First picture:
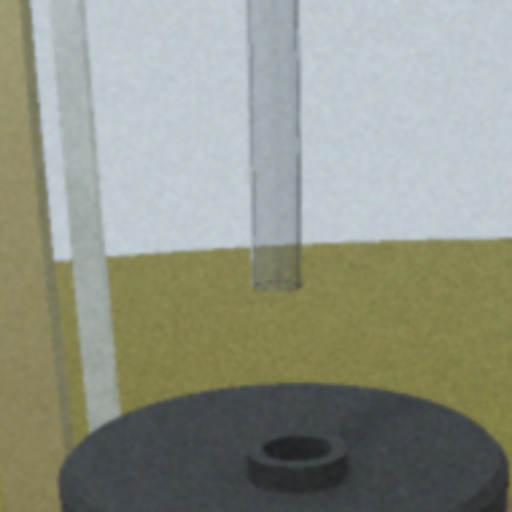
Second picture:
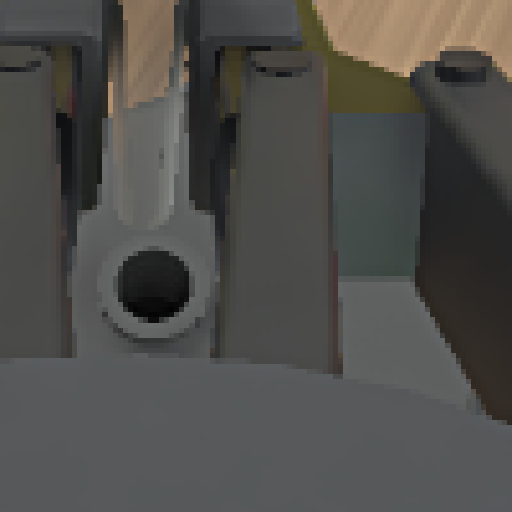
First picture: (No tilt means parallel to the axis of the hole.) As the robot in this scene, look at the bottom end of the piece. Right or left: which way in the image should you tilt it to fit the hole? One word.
right

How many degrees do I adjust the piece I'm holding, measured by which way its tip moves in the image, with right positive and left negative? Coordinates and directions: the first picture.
2°

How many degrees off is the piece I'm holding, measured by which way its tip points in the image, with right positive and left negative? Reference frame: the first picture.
-2°

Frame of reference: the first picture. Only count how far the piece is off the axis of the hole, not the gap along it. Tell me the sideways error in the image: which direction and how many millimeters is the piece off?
Left, 2.4 mm

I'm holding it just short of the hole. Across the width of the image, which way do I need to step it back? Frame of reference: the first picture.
To the right.

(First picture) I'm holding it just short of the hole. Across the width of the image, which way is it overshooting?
To the left.

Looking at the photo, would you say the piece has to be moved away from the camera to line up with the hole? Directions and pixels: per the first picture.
Yes
